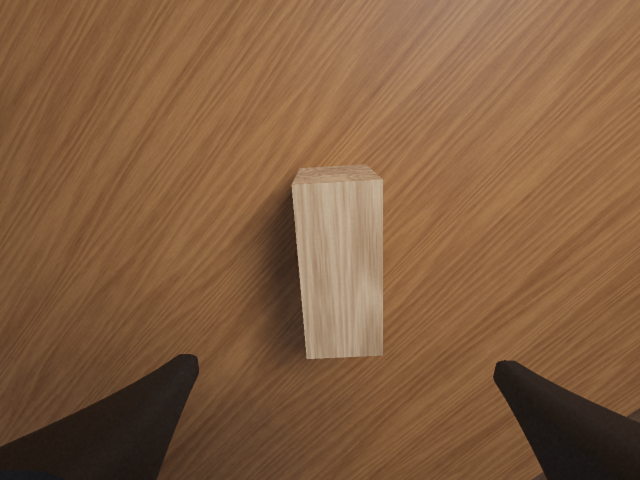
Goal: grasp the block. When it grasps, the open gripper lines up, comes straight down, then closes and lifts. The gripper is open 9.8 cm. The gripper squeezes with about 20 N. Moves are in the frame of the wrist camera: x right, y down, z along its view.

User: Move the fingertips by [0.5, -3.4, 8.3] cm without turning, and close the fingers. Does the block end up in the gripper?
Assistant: Yes.
